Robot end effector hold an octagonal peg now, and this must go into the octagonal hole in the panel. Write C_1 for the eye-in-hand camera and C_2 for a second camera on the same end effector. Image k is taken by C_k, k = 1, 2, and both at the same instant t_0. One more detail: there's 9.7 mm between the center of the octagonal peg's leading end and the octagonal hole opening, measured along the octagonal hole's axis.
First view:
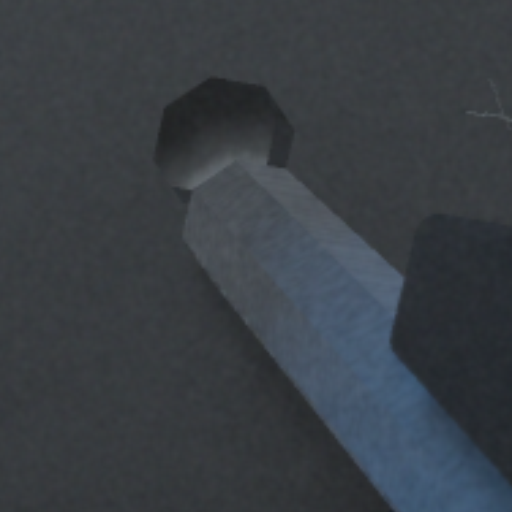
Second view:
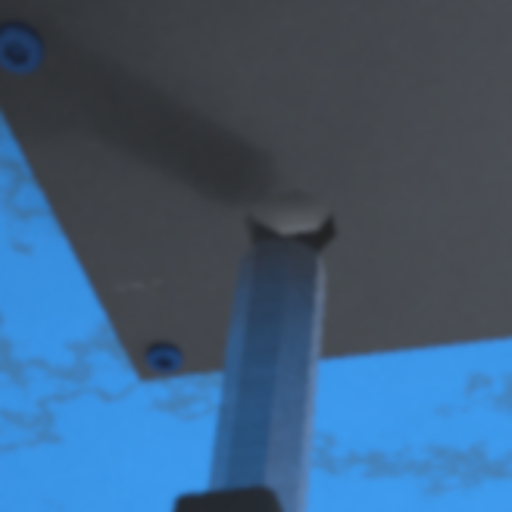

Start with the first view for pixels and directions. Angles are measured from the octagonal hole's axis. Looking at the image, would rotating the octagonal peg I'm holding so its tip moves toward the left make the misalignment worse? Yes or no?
Yes
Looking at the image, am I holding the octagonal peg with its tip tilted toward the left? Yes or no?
Yes
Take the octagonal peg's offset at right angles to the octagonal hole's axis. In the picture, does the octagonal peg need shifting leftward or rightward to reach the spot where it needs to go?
It needs shifting rightward.
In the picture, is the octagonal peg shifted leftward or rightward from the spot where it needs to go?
It's shifted leftward.
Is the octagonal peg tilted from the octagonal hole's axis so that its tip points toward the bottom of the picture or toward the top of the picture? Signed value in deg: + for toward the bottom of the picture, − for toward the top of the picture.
-1.2
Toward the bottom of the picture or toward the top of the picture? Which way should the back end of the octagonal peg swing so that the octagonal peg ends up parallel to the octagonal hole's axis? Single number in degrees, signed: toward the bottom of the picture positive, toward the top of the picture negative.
-1.2
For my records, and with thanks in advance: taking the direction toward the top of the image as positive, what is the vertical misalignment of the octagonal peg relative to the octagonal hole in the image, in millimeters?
-3.1 mm
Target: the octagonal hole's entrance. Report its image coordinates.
[223, 145]
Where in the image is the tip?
[247, 223]
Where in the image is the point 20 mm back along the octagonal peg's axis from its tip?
[347, 331]
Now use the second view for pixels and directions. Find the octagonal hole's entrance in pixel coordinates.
[290, 227]
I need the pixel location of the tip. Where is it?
[282, 269]
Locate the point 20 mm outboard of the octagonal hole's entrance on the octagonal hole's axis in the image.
[284, 363]
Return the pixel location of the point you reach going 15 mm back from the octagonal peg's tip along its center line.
[270, 379]
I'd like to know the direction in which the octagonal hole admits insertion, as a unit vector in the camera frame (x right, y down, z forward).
[0.05, -0.86, 0.51]
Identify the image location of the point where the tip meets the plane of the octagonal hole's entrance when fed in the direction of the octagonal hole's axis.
[285, 206]
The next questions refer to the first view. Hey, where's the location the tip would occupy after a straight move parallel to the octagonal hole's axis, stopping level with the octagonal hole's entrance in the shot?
[213, 183]
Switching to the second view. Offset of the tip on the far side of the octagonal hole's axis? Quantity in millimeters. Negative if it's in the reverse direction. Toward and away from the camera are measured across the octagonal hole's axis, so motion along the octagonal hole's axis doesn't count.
-3.1
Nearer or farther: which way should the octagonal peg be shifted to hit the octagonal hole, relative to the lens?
Farther
